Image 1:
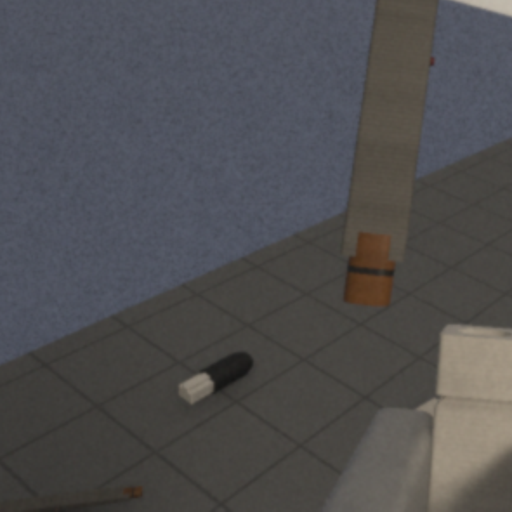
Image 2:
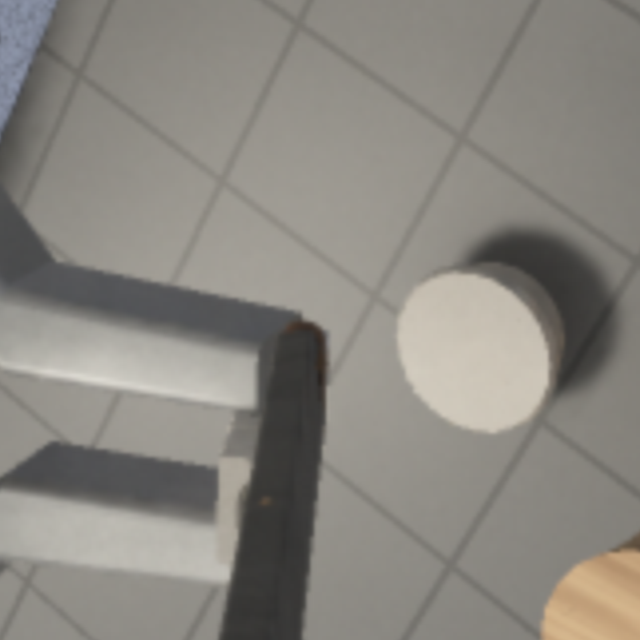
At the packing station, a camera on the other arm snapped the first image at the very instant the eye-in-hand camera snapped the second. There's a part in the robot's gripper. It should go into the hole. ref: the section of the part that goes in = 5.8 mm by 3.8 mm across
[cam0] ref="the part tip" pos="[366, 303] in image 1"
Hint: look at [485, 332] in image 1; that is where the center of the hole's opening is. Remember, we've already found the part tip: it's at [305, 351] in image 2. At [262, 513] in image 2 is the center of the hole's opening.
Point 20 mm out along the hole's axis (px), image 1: [498, 160]
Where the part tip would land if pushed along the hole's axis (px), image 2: [306, 345]
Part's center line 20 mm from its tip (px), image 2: [290, 451]
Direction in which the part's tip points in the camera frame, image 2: [0.06, -0.16, 0.99]
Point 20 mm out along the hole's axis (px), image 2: [238, 622]
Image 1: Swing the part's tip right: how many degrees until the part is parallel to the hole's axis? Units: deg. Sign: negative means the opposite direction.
+3
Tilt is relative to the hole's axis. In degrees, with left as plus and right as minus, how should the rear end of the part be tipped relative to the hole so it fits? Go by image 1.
+3°
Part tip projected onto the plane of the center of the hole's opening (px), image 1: [364, 317]
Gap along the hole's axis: 1.7 mm
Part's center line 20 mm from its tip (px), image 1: [388, 140]
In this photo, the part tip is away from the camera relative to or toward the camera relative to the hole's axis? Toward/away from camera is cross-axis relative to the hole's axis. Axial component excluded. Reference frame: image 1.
Away
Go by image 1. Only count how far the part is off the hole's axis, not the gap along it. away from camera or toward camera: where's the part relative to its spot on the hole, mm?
away from camera, 5.6 mm
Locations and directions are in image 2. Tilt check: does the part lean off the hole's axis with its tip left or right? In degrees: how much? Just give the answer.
1° left
